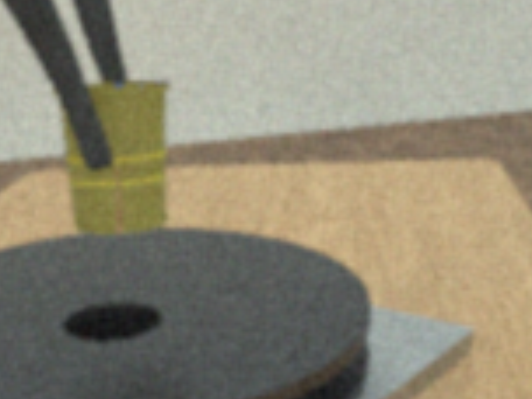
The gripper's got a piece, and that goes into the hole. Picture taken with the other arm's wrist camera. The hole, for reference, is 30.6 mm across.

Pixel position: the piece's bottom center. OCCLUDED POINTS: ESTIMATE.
(120, 223)
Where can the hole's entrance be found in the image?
(112, 321)
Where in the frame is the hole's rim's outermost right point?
(162, 316)
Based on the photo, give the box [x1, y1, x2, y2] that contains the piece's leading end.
[74, 214, 166, 234]
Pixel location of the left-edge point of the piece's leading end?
(74, 226)
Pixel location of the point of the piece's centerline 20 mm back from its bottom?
(116, 152)
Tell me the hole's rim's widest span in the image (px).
101
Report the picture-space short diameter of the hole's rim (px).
39
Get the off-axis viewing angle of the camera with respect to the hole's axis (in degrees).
67.5
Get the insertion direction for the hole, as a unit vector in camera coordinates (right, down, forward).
[0.08, 0.92, 0.37]
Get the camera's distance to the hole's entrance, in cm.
24.7 cm
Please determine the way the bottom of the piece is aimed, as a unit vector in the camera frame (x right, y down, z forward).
[0.06, 0.95, 0.31]
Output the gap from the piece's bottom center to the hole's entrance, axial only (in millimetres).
30.6
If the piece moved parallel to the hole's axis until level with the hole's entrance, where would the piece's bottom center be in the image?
(129, 322)
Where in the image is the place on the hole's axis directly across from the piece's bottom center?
(102, 223)
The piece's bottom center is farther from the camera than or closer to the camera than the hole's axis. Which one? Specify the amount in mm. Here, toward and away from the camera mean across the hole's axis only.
Unclear from this view: somewhere between 13.0 mm closer and 1.0 mm closer. A closer look or another angle would help.
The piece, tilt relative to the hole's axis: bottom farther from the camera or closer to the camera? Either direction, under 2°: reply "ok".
closer
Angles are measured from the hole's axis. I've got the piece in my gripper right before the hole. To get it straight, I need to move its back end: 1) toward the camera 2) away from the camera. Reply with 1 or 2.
1
